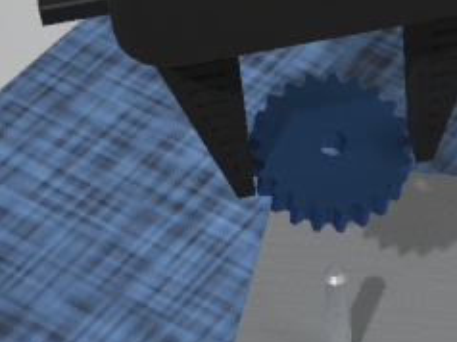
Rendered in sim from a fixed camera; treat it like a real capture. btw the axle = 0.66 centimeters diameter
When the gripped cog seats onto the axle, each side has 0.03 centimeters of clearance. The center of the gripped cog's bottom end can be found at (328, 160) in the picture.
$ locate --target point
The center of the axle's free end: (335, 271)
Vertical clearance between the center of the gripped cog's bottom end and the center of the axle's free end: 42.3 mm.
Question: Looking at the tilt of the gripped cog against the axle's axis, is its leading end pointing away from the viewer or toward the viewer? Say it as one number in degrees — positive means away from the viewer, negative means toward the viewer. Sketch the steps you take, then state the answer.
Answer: Leading end at (328, 160)
10 mm back along its center line: (332, 140)
If it were straight, that would be at (327, 132)
The difference has a component of 7.5 px toward the viewer
At about 2.92 px/mm, that's 7.5 / 2.92 = 2.6 mm
Its top leans asin(2.6 / 10) = 15° that way, so its leading end points away from the viewer
Answer: 15
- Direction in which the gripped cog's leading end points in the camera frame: [-0.19, 0.56, 0.80]
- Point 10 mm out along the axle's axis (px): (333, 246)
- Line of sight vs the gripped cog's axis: 30 degrees
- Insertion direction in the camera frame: [-0.03, 0.75, 0.66]
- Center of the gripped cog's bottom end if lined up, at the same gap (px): (328, 160)
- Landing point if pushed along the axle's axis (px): (335, 271)
